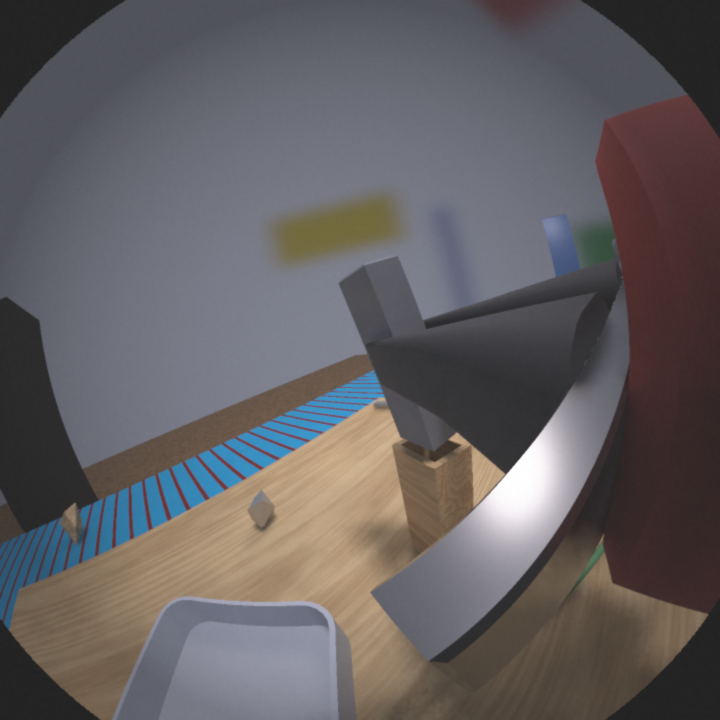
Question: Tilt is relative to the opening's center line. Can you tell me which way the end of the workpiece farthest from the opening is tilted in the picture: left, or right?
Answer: Left

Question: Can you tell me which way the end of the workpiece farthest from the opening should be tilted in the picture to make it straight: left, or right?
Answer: Right

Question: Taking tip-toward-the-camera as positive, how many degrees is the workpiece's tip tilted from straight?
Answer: -3 degrees
